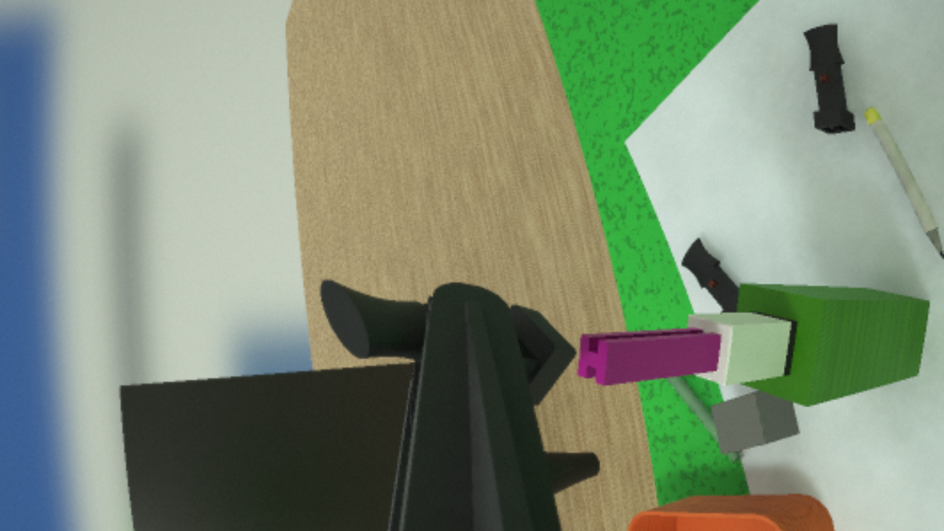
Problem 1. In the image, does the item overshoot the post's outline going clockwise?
Yes.
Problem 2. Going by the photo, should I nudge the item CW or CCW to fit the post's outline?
Nudge it 25° CCW.
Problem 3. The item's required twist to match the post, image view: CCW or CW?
CCW
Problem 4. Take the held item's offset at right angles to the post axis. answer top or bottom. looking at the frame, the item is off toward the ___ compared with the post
top
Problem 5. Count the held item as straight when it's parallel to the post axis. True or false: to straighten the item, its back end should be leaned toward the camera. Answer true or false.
false
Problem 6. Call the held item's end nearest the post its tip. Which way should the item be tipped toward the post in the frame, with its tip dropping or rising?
rising
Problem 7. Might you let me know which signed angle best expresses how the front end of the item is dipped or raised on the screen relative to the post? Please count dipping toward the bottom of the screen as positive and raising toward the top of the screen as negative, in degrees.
+10°
